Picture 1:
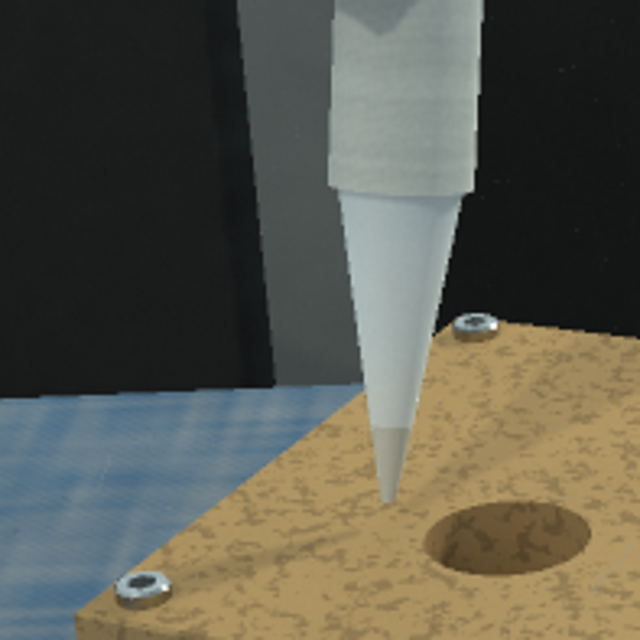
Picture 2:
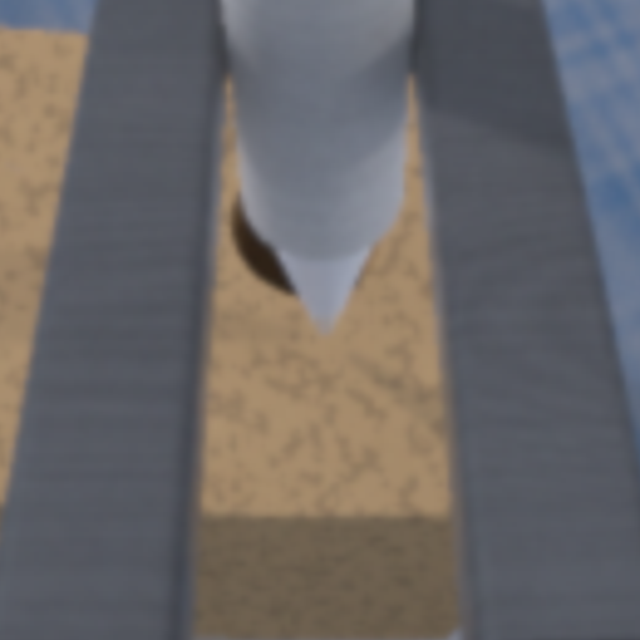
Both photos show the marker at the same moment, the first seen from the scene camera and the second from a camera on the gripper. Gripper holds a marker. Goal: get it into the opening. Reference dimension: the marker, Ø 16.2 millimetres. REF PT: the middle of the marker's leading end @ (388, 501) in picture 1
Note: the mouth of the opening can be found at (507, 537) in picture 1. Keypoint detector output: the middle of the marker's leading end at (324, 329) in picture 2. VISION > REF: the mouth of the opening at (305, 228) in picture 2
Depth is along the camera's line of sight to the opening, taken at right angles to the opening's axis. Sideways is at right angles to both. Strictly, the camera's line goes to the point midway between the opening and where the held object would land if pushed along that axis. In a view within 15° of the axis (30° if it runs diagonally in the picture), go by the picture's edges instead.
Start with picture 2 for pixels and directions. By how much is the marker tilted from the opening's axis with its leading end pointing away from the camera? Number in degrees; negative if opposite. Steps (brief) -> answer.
Leading end at (324, 329)
50 mm back along its center line: (321, 117)
If it were straight, that would be at (444, 119)
The difference has a component of 47.5 px nearer to the camera
At about 8.9 px/mm, that's 47.5 / 8.9 = 5.3 mm
Its top leans asin(5.3 / 50) = 6° that way, so its leading end points further from the camera
So: 6
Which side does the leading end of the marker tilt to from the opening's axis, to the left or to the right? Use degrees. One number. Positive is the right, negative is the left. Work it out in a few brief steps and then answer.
Leading end at (324, 329)
50 mm back along its center line: (321, 117)
If it were straight, that would be at (444, 119)
The difference has a component of 110.5 px to the left
At about 10.64 px/mm, that's 110.5 / 10.64 = 10.4 mm
Its top leans asin(10.4 / 50) = 12° that way, so its leading end points to the right
So: 12
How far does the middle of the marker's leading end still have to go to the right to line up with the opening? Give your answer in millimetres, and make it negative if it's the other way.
-7.6
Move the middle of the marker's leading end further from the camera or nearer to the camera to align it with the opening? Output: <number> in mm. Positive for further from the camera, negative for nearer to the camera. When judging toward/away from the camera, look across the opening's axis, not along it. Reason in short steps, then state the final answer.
Picture 2: leading end at (324, 329), opening at (305, 228)
Picture 1: leading end at (388, 501), opening at (507, 537)
Let g be the gap along the axis, d the offset away from picture 2's camera, and s the offset to the right in picture 2
s ≈ 7.6 mm
In picture 2 it looks -9.6 mm out along the axis: 0.49 g + 0.87 d - 0.03 s = -9.6
In picture 1 it looks 4.9 mm out along the axis: 0.9 g - 0.37 d - 0.24 s = 4.9
Solving: g = 2.5 mm, d = -12.2 mm
So: 12.2
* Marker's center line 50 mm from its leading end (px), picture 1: (406, 55)
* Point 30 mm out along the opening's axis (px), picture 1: (489, 283)
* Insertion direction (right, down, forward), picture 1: [0.08, 0.93, 0.35]
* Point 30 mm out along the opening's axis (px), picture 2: (366, 105)
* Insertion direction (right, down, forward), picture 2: [-0.17, 0.52, 0.84]
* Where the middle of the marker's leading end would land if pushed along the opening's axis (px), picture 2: (319, 337)
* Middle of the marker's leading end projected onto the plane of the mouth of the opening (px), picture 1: (390, 521)
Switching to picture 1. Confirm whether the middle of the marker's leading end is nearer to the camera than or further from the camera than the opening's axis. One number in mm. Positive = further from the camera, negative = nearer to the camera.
6.4
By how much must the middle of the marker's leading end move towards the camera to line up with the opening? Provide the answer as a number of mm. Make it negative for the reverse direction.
6.4
